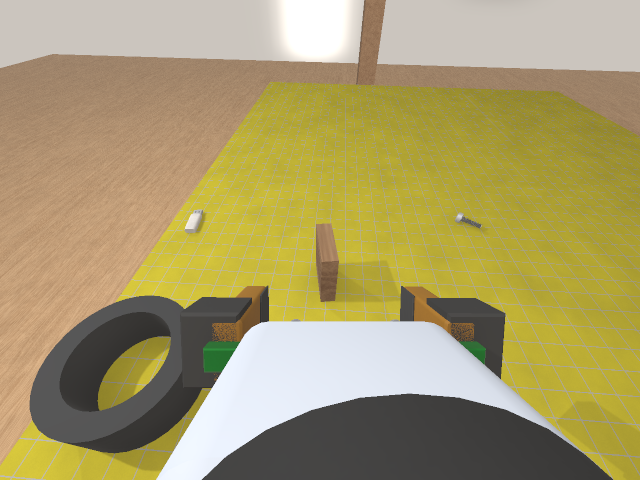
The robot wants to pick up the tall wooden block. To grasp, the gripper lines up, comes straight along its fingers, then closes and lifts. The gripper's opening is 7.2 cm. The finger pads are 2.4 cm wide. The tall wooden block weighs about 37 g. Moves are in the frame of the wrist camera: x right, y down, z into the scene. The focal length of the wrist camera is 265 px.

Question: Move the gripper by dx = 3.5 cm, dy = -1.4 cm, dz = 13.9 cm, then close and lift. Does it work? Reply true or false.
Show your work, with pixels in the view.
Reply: Open fingertips: (326, 261) and (393, 261)
Their height above the table: 4.4 cm
Way in: a finger hits the tall wooden block at (321, 261).
Answer: false

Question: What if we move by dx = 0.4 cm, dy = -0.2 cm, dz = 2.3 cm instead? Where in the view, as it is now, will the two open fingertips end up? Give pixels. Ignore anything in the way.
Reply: (282, 294) and (395, 295)

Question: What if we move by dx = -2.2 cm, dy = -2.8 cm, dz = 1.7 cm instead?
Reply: (237, 254) and (355, 254)
